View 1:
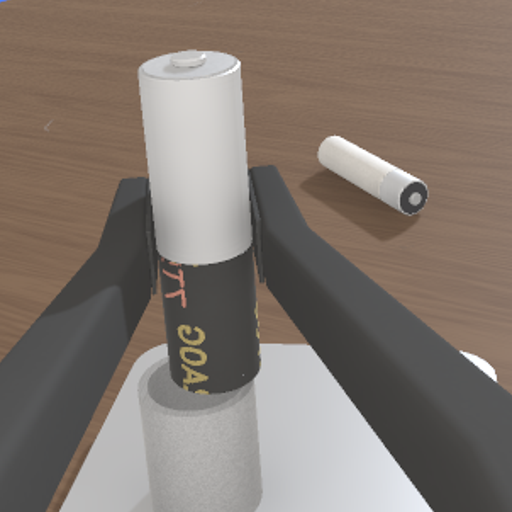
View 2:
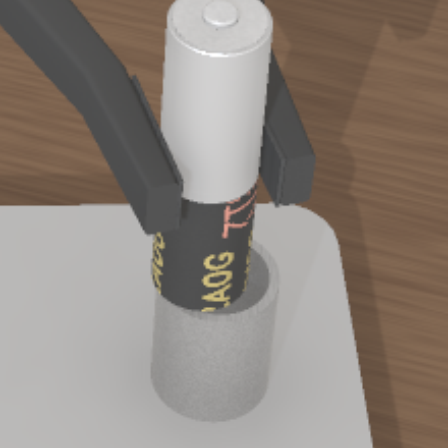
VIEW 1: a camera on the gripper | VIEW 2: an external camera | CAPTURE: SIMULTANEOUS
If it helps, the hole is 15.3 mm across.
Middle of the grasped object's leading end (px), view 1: (215, 369)
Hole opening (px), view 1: (196, 381)
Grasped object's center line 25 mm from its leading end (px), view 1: (203, 225)
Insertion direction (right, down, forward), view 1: [0.05, 0.93, 0.35]
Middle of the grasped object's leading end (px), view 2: (199, 275)
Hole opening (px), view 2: (218, 274)
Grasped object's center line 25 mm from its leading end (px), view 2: (209, 153)
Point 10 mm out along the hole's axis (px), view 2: (222, 227)
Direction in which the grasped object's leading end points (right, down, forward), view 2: [-0.04, 0.82, 0.57]
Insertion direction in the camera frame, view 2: [-0.04, 0.82, 0.57]
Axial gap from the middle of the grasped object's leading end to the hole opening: 1.4 mm
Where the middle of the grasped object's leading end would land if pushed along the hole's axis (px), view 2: (199, 282)
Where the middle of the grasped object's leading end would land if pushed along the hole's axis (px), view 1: (216, 376)
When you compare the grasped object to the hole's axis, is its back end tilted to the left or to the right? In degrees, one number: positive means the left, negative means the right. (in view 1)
0
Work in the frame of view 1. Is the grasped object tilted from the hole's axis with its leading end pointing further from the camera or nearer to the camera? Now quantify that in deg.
0°
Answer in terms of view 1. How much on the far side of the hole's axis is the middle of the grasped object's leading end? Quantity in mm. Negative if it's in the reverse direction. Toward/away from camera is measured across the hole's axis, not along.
0.5
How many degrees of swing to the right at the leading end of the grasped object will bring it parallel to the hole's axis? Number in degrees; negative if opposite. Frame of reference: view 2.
0
